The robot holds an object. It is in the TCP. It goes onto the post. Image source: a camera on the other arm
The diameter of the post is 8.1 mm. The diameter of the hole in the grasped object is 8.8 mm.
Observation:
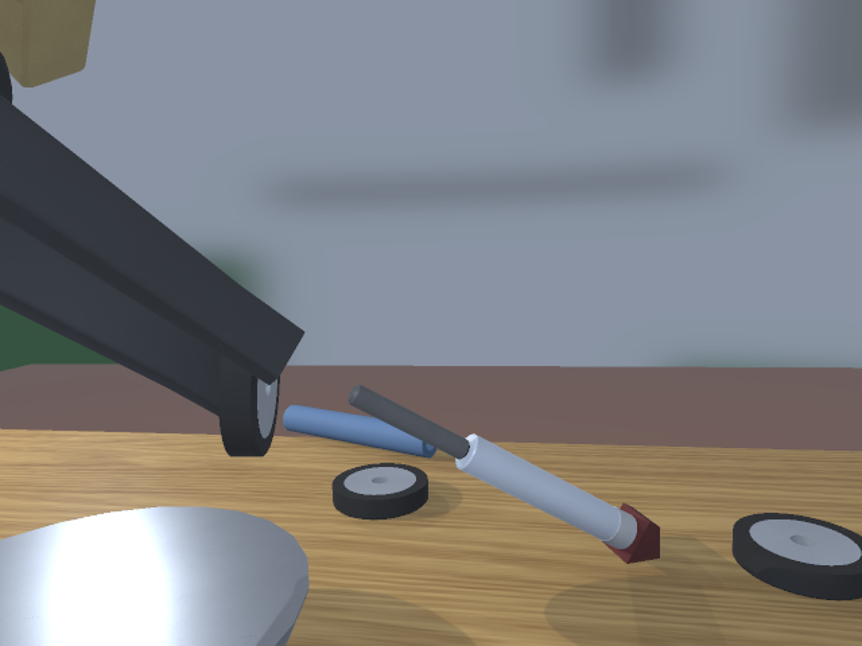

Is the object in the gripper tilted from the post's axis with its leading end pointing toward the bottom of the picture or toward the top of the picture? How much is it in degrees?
Up, 26°

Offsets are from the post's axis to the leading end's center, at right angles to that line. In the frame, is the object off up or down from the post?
down

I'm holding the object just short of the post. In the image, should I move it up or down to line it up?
up

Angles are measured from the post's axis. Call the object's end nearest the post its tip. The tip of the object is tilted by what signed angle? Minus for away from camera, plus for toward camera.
+15°

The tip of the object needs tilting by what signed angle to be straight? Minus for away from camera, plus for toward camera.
-15°
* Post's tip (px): (351, 392)
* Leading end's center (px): (268, 384)
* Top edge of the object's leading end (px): (272, 313)
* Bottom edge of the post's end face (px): (348, 400)
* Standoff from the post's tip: 27.3 mm
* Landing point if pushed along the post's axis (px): (338, 418)
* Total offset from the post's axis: 10.1 mm
